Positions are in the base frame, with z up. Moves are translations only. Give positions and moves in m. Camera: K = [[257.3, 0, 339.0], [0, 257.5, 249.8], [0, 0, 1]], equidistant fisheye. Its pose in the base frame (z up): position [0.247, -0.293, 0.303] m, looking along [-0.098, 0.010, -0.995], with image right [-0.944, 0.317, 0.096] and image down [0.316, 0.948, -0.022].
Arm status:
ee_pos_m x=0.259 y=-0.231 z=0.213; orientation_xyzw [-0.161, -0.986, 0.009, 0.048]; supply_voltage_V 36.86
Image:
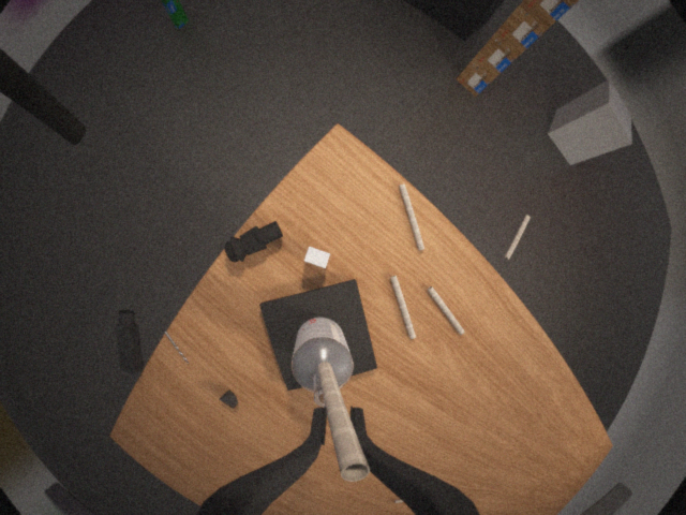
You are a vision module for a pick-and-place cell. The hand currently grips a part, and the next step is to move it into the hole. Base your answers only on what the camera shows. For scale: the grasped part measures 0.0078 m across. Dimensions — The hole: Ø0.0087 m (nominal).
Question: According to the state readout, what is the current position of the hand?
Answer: x=0.259 y=-0.231 z=0.213
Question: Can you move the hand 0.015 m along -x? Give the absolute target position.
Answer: x=0.244 y=-0.231 z=0.213
